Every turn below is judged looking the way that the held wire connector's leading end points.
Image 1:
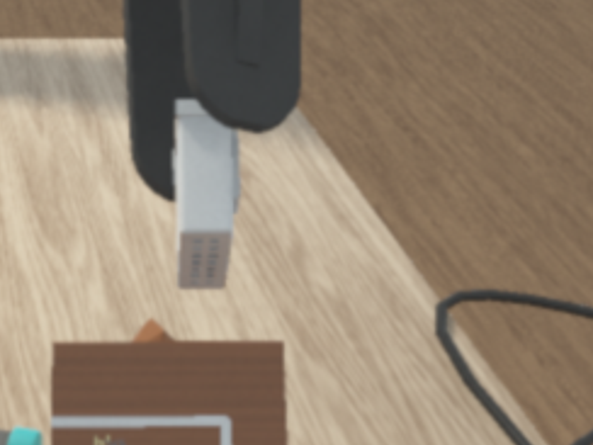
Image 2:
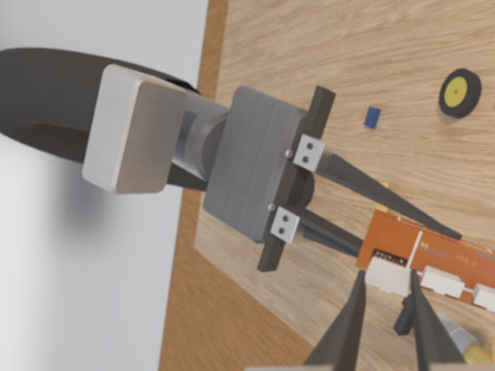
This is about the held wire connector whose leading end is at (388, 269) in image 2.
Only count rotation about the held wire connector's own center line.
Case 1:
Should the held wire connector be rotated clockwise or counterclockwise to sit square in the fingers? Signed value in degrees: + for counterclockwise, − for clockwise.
+21
